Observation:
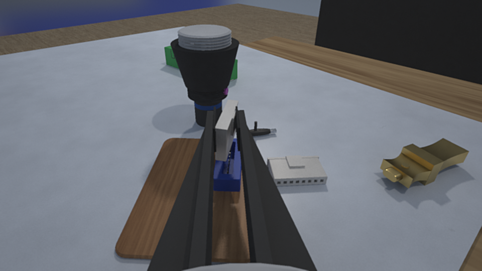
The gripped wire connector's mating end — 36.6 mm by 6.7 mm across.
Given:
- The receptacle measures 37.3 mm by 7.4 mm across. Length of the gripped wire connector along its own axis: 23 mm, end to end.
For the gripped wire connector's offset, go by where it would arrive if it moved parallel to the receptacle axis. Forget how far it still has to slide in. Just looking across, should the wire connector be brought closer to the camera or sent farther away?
farther away
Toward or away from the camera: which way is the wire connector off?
Toward the camera
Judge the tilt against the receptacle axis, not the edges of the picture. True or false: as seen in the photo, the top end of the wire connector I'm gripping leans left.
False
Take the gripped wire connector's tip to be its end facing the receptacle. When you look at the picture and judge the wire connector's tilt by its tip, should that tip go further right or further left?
The tip should go further right.
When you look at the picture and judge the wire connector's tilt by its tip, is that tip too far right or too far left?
The tip is too far left.
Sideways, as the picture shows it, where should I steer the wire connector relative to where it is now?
Further right
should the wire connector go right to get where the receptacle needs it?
yes
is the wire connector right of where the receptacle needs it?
no
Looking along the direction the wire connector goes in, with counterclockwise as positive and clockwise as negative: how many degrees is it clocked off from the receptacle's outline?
-7°
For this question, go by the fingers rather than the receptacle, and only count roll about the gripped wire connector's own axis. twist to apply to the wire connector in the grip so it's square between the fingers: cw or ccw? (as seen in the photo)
ccw
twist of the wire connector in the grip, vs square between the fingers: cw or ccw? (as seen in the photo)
cw
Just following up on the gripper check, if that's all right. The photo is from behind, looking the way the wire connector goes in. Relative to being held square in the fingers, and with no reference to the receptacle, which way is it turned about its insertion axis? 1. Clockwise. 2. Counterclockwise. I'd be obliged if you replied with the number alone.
1
